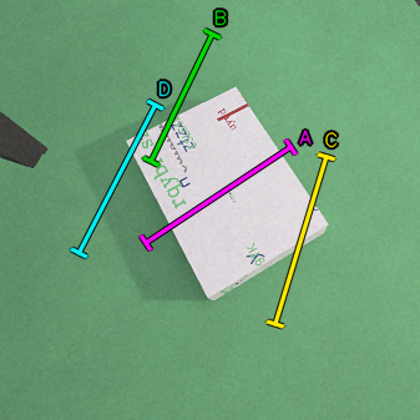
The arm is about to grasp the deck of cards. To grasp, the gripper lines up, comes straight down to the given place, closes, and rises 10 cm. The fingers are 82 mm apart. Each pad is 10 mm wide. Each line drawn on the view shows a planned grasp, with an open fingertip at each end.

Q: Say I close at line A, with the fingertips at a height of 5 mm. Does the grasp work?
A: Yes.
